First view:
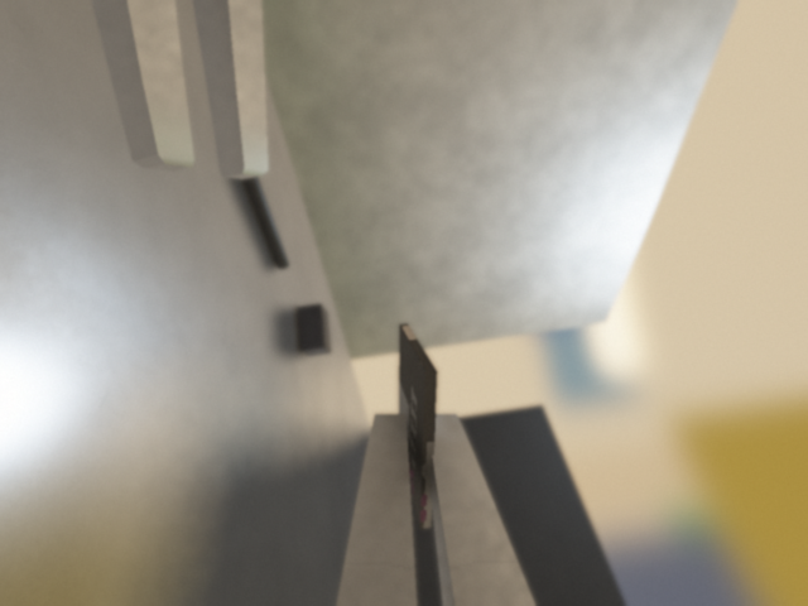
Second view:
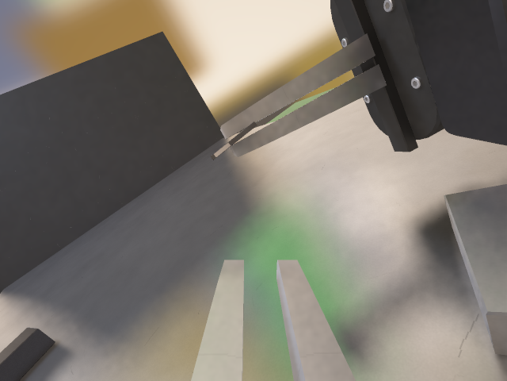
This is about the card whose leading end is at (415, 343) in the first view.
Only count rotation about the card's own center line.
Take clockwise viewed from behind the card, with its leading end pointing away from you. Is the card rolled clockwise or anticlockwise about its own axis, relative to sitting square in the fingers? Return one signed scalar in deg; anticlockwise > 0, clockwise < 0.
-9

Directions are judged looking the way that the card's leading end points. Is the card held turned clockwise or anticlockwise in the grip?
Clockwise

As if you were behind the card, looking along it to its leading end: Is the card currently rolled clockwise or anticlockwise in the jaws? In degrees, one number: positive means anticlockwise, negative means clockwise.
-9

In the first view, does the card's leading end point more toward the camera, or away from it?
Toward

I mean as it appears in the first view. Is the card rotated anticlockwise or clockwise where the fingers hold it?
Anticlockwise
